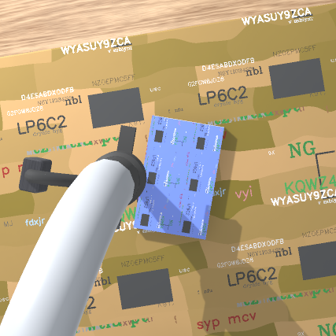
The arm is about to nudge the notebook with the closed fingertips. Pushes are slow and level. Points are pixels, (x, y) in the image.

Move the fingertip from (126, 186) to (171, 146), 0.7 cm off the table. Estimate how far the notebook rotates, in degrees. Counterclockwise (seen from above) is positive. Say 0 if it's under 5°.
-22
